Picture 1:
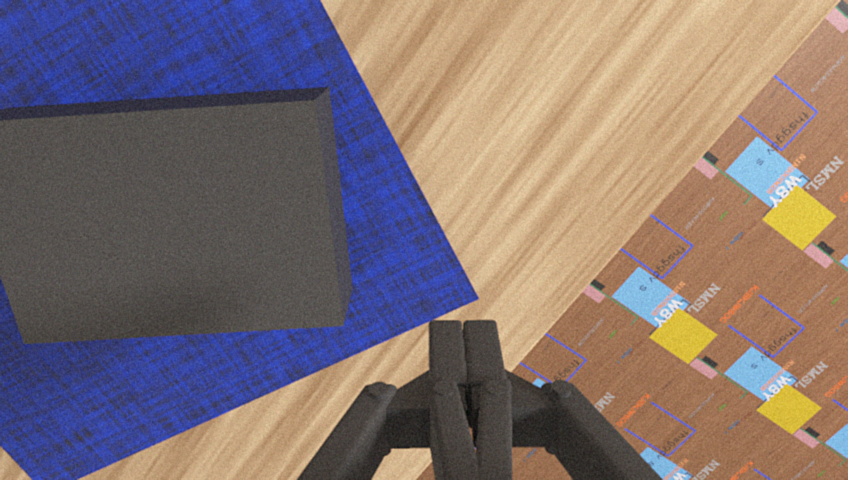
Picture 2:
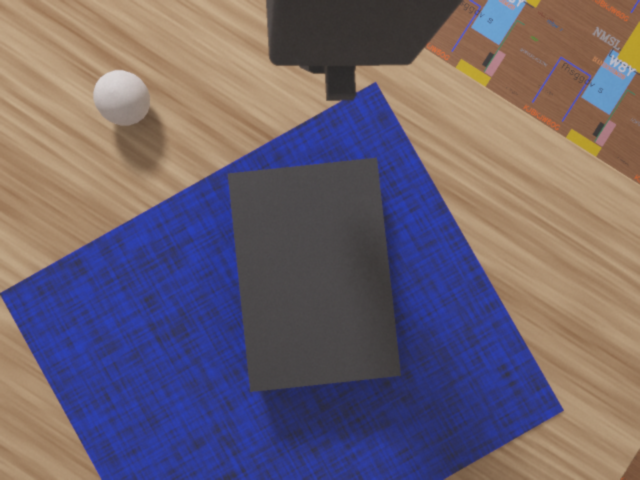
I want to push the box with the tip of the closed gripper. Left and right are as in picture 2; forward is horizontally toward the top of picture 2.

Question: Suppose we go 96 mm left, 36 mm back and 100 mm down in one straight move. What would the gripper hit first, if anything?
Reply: Nothing
